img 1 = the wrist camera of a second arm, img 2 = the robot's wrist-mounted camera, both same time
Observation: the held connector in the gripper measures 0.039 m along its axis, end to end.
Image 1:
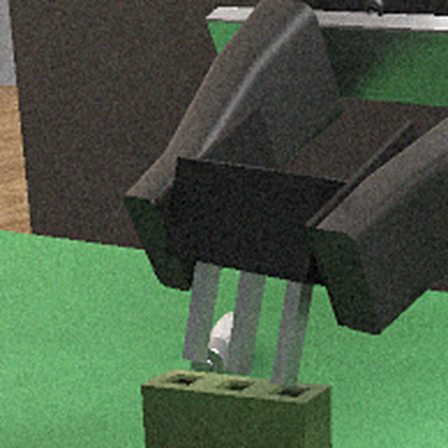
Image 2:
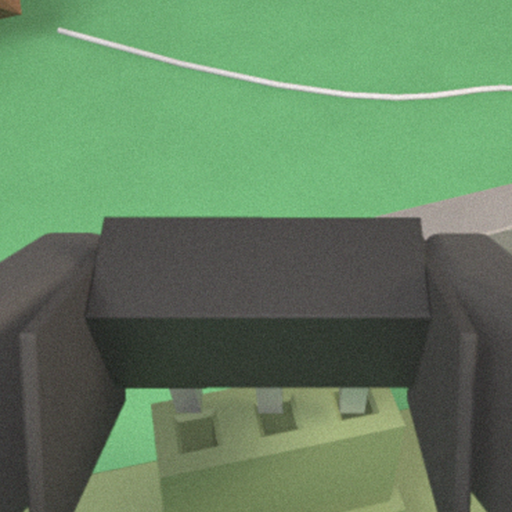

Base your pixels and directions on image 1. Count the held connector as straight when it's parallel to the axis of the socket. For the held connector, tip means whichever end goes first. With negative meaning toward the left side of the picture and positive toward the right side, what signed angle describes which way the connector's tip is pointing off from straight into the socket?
-11°
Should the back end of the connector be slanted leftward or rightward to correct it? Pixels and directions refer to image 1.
It should be slanted leftward.
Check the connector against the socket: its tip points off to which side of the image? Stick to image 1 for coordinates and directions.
Left
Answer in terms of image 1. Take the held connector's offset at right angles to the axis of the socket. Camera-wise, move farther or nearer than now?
Farther
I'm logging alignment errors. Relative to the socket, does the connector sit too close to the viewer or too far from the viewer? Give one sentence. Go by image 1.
It sits too close to the viewer.
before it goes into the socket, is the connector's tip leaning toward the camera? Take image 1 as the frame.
yes
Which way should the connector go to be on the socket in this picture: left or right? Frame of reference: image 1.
left
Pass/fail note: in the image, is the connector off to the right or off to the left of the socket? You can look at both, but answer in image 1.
Off to the right
